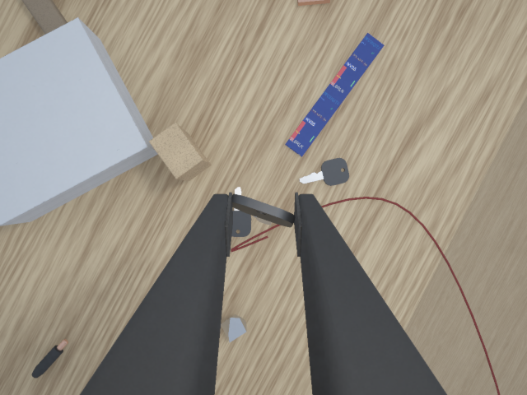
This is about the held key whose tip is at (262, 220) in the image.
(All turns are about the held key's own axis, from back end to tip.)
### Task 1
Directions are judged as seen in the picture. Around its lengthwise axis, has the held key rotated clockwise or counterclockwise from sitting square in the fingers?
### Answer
Clockwise
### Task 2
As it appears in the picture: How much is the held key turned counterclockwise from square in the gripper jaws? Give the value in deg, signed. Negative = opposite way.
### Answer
-20
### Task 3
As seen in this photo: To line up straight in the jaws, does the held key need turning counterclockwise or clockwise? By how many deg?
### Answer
Counterclockwise, 20°
